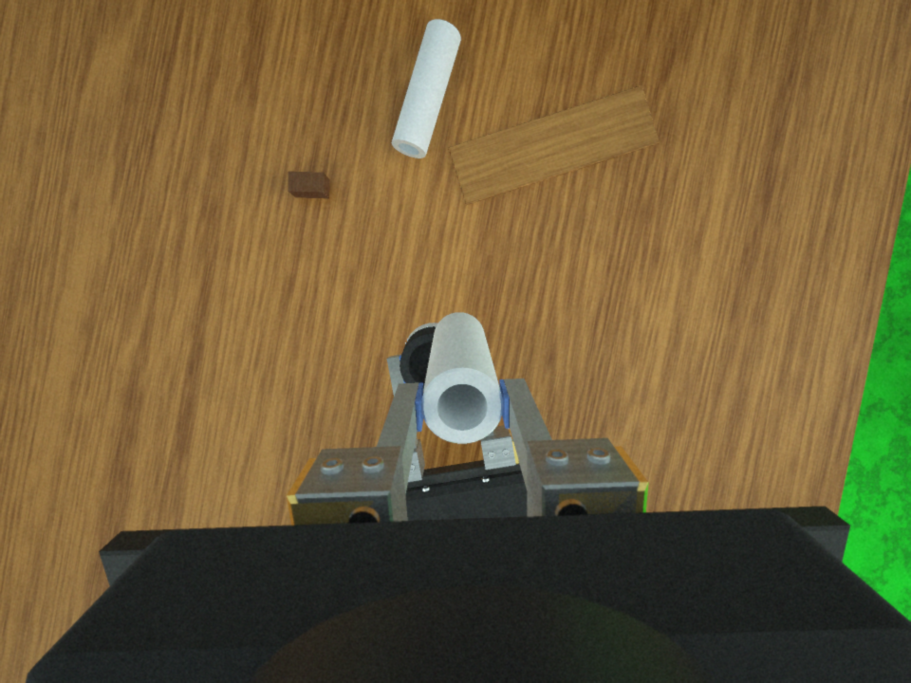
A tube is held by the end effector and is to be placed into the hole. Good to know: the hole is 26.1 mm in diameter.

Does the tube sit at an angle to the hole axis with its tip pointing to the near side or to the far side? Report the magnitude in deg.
0 degrees
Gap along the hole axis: 2.9 mm
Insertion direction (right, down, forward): [-0.01, -0.26, 0.96]
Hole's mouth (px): [433, 366]

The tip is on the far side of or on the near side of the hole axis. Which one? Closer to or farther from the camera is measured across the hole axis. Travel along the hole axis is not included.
Near side

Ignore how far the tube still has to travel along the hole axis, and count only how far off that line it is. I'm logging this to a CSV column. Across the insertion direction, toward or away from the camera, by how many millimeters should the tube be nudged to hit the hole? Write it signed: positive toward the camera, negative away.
-16.8

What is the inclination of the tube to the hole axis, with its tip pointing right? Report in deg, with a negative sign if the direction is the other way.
1
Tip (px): [459, 337]
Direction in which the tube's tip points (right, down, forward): [0.01, -0.26, 0.96]
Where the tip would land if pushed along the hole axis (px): [459, 335]
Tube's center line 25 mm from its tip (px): [459, 350]
